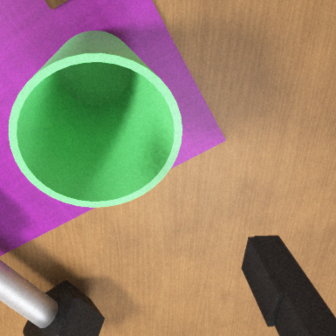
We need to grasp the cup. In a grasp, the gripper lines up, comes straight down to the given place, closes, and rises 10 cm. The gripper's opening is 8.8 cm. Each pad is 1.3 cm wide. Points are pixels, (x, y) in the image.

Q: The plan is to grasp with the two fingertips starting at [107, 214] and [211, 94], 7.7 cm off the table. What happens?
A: It slips out as the fingers close.
